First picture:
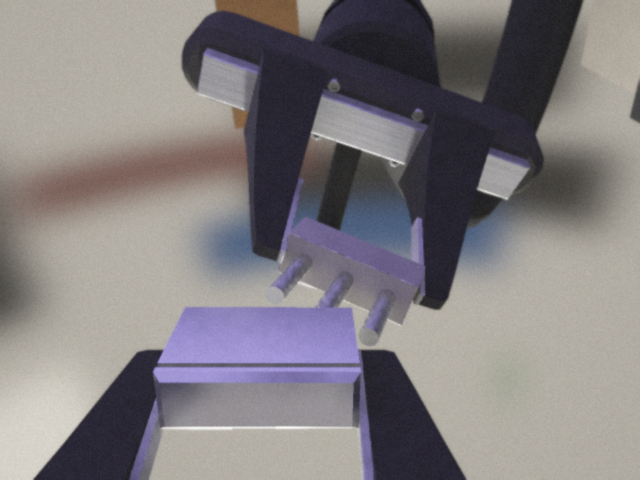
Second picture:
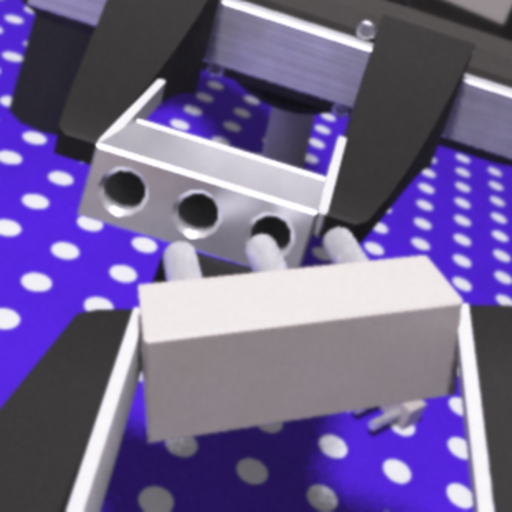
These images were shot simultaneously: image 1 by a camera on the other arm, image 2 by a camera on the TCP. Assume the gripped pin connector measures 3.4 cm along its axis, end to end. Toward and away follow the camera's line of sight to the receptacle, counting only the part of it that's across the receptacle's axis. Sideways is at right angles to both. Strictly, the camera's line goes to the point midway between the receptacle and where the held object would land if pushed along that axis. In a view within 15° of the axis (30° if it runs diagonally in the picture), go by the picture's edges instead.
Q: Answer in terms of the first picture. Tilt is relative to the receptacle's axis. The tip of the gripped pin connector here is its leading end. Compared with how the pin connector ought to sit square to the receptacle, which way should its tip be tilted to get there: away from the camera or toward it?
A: Toward it

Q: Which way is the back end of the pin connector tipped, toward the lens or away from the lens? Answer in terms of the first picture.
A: Toward the lens

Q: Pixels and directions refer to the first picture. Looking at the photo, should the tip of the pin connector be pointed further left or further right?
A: It should be pointed further right.

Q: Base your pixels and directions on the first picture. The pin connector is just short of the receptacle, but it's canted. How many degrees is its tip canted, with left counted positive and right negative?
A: +18°

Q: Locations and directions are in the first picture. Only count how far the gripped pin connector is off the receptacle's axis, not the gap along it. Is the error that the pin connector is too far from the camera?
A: No

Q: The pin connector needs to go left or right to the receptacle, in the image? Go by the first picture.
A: Left
